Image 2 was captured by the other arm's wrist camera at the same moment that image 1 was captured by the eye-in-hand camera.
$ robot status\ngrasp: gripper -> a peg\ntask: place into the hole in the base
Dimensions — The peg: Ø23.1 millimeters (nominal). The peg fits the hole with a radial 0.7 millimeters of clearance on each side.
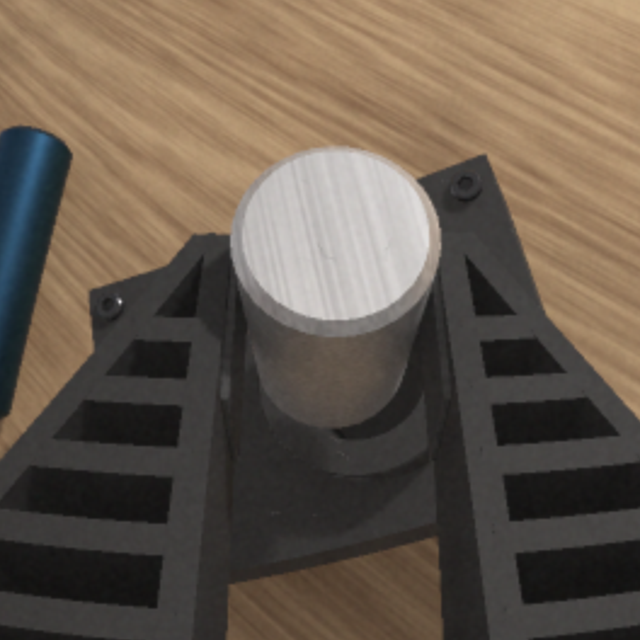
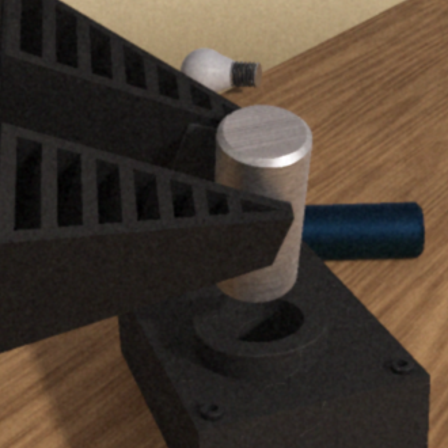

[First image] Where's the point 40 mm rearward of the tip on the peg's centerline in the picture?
(334, 266)

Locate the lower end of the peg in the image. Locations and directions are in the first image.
(330, 359)

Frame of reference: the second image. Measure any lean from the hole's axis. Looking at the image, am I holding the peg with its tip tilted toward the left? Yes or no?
Yes

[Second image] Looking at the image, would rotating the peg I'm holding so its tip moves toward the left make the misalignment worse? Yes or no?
Yes

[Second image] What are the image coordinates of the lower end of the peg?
(253, 273)

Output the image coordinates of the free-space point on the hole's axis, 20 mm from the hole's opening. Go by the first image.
(319, 343)

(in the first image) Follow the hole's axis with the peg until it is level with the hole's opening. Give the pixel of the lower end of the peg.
(357, 377)

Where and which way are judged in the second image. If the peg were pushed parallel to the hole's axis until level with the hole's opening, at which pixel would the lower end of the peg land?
(255, 319)

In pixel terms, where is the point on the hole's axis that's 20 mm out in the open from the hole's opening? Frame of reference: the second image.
(257, 253)

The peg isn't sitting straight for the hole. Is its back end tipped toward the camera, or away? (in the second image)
Toward

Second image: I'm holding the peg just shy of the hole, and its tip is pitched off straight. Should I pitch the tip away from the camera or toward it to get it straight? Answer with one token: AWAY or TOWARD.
TOWARD

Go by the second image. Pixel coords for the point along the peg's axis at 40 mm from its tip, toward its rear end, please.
(262, 162)

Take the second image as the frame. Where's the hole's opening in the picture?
(259, 319)

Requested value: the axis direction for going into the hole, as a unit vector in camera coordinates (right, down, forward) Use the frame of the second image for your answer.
[0.03, 0.92, 0.40]

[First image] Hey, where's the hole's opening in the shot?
(358, 370)

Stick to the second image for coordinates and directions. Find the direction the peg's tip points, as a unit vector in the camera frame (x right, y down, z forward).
[-0.06, 0.74, 0.67]

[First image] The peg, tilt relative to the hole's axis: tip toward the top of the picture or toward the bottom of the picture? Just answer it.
down
